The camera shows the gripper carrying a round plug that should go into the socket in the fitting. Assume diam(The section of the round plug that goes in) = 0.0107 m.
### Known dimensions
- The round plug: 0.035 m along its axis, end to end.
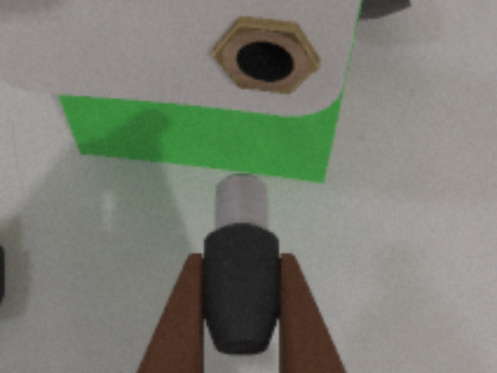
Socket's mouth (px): (265, 62)
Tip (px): (241, 183)
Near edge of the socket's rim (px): (269, 41)
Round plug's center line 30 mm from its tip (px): (241, 320)
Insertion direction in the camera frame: [0.15, -0.92, 0.37]
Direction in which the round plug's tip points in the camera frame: [0.00, -0.93, 0.38]

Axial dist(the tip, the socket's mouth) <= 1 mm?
No
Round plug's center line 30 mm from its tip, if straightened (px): (216, 318)

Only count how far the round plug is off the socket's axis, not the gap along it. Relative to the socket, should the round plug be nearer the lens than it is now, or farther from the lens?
Nearer

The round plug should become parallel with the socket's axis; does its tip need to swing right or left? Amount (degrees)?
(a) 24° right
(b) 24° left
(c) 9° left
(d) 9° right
d

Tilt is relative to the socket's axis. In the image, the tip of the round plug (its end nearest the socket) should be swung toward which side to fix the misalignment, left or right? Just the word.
right
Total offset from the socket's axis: 23 mm
